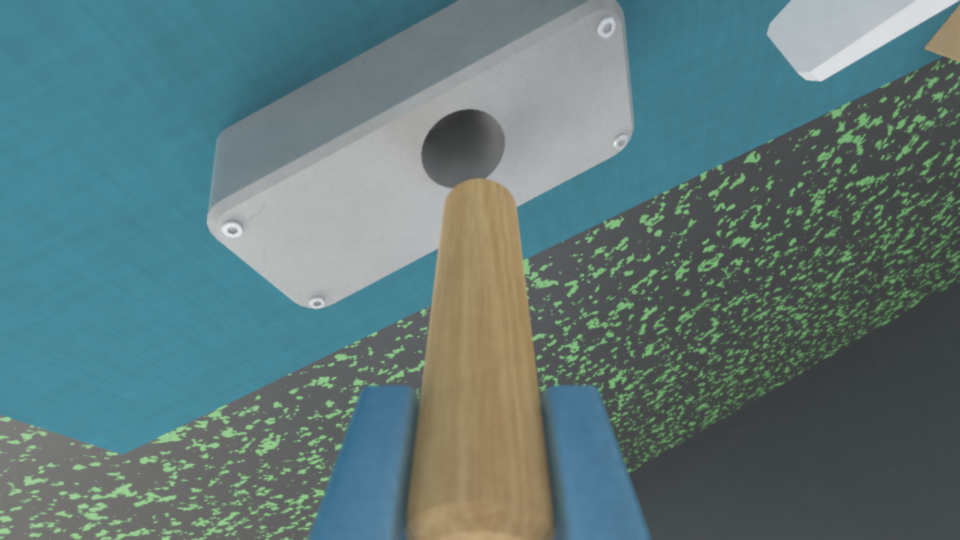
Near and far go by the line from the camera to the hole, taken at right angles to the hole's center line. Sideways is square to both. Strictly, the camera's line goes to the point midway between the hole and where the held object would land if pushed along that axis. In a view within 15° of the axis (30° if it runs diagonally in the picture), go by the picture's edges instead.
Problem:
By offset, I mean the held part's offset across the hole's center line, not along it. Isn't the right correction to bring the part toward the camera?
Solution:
Yes
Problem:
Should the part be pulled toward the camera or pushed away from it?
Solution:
pulled
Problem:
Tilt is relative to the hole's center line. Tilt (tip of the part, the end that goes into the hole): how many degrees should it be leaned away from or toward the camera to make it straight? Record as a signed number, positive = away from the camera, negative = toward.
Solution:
-14°
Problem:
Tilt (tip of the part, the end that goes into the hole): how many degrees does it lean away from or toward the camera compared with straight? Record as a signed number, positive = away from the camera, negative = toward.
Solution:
14°
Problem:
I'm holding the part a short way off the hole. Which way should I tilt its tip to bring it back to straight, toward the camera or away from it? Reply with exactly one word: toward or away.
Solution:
toward
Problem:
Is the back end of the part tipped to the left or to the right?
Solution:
left
